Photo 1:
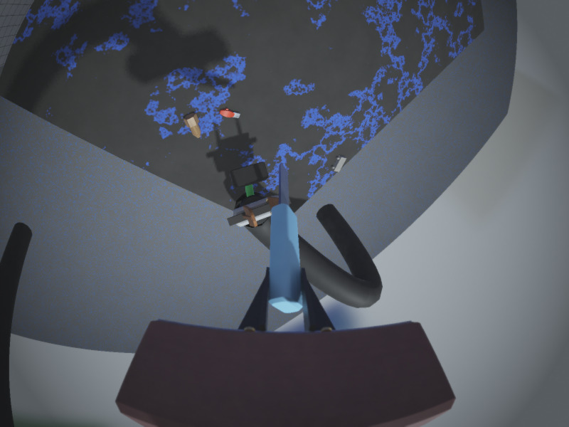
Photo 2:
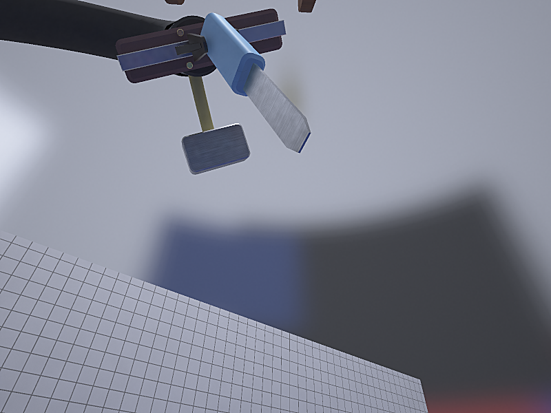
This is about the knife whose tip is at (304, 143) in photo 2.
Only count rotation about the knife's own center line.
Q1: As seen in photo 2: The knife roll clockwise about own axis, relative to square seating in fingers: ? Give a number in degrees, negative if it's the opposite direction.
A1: 30

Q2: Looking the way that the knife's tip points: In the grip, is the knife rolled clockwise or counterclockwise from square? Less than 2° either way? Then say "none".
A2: counterclockwise

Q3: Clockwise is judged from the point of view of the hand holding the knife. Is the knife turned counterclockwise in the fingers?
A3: yes

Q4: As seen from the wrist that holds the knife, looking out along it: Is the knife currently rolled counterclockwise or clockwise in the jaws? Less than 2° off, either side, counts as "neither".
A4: counterclockwise

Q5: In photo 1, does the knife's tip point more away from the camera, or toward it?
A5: away
